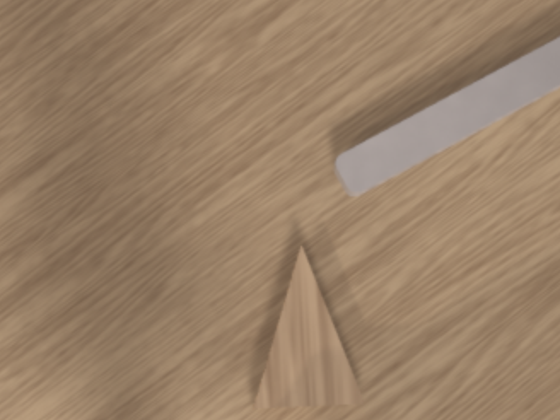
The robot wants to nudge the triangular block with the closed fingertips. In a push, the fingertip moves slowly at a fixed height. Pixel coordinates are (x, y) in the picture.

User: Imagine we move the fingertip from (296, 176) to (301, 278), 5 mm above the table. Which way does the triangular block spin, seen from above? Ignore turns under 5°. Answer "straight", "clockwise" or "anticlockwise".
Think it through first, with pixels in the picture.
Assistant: In the picture, it goes mostly down.
The center of mass is at (305, 352).
The push's line passes through the center of mass.
Pushing down, through the center of mass, slides it with almost no turn.
Answer: straight
